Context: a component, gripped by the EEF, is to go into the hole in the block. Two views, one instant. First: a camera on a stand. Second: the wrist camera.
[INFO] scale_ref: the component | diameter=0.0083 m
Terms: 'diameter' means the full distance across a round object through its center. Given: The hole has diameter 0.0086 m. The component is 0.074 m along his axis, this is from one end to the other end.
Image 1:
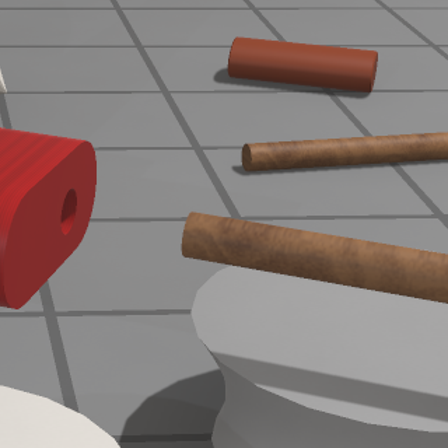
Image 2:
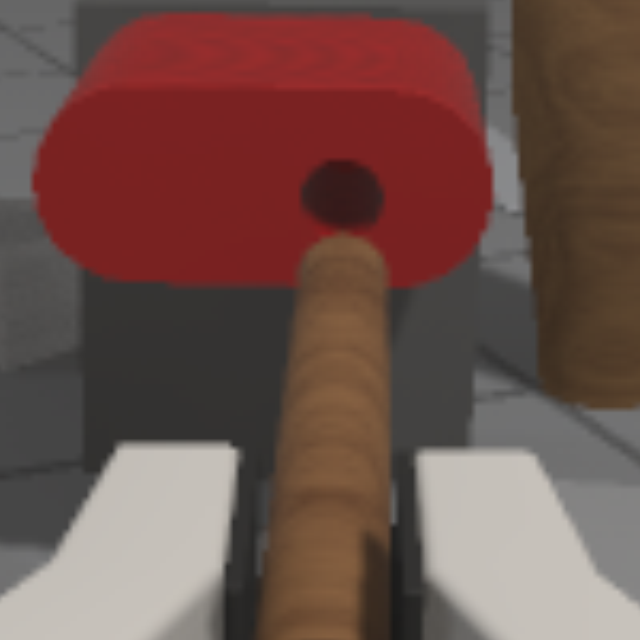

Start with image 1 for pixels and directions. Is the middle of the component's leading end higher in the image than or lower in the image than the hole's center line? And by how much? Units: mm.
0.6 mm lower
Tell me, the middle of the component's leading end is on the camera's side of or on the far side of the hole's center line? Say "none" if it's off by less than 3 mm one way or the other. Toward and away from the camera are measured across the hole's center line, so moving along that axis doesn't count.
none
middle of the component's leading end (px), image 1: [188, 234]
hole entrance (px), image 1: [68, 211]
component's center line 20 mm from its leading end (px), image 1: [298, 253]
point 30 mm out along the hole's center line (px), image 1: [227, 237]
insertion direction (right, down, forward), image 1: [-0.93, -0.17, 0.33]
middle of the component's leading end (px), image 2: [342, 277]
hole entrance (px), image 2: [341, 199]
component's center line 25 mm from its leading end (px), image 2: [337, 379]
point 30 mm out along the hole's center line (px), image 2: [335, 295]
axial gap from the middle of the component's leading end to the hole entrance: 22.6 mm
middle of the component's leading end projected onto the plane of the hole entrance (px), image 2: [346, 207]
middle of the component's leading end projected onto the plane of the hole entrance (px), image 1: [69, 214]
